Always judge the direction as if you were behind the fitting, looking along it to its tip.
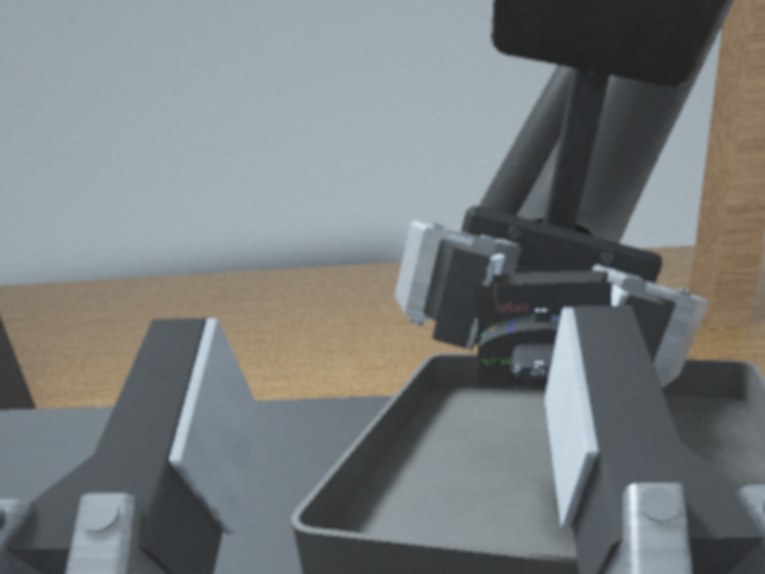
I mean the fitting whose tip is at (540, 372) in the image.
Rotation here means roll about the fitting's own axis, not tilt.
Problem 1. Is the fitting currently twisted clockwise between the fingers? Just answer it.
yes
